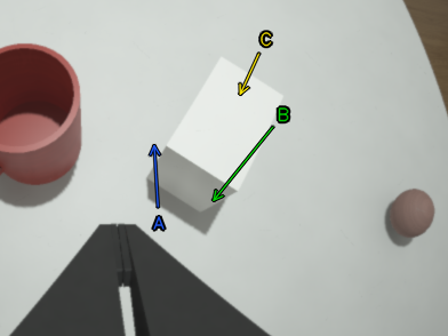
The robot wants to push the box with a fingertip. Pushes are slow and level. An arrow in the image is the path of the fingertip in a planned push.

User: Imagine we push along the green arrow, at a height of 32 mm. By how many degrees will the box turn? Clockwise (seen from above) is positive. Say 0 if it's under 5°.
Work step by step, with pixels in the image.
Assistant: The push goes from [272, 127] to [213, 200].
In the image, it goes mostly down.
The center of mass is at [211, 140].
The push's line passes right of the center of mass.
Pushing down, right of the center of mass, turns it clockwise.
Answer: 8
